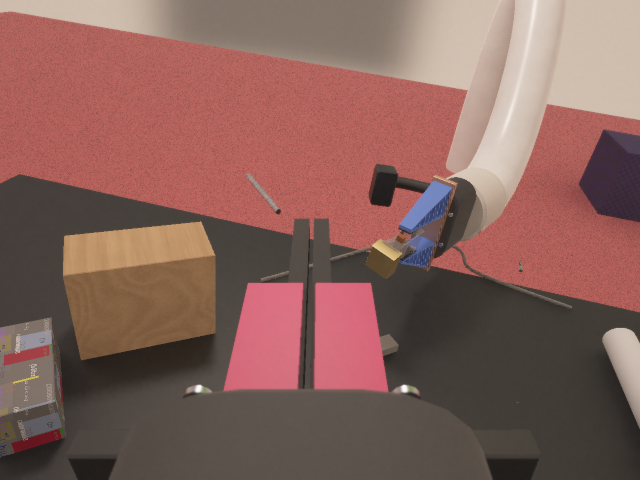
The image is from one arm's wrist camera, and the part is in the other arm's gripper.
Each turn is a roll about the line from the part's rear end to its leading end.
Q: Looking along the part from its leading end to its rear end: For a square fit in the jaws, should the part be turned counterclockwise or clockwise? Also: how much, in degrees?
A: 9° counterclockwise
